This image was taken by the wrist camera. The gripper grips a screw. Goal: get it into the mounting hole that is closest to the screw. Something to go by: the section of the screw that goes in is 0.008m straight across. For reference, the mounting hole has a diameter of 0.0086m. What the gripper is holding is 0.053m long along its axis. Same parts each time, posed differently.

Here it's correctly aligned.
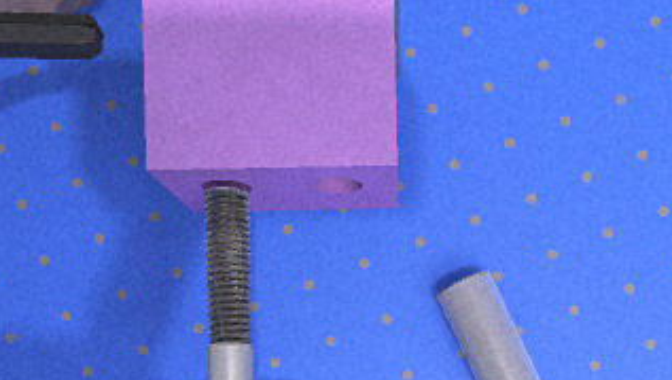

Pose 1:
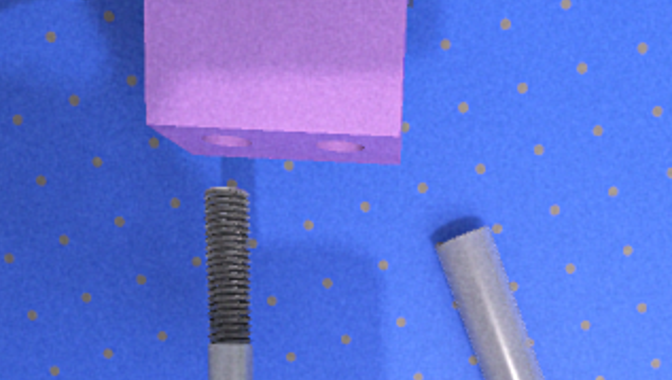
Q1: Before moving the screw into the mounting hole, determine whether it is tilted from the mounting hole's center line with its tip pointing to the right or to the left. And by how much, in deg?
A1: Left, 1 degree

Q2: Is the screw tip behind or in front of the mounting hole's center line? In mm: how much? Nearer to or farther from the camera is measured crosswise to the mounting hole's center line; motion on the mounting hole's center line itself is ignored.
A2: 0.0 mm

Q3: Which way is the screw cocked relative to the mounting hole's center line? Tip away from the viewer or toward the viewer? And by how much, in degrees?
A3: Away, 10 degrees
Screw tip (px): (226, 192)

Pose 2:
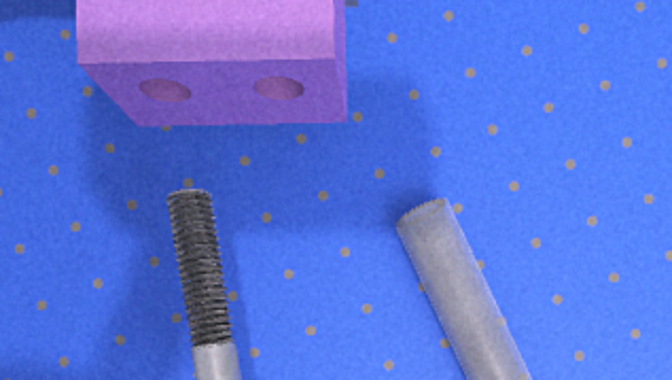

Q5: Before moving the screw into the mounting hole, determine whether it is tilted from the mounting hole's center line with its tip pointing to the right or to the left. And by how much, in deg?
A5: Left, 8 degrees

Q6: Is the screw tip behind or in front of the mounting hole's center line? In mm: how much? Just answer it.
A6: Behind, 1.2 mm
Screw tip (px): (188, 195)

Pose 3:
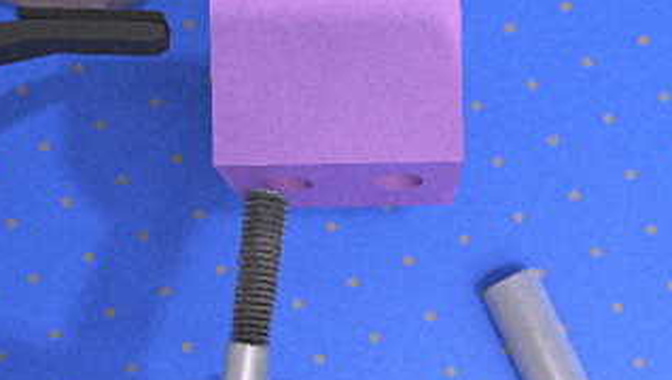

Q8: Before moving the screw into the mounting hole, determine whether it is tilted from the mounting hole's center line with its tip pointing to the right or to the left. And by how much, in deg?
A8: Right, 8 degrees
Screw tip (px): (267, 195)
